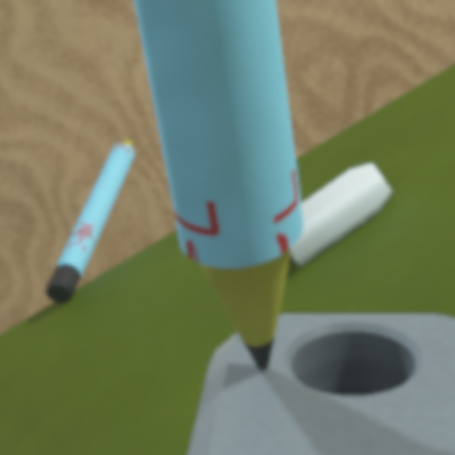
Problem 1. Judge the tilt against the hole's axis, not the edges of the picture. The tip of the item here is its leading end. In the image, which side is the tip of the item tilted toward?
Right
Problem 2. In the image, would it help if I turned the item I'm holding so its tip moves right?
No
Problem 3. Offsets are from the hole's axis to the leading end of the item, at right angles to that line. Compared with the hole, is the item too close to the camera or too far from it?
Too close
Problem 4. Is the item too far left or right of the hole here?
left
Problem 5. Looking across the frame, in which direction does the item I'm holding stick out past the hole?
To the left.
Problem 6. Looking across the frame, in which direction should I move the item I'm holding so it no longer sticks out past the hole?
To the right.
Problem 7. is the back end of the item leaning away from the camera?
no
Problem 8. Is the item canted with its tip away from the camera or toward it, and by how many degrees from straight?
Tip away from the camera, 9°
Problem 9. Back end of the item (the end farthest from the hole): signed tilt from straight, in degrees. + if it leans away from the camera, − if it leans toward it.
-9°
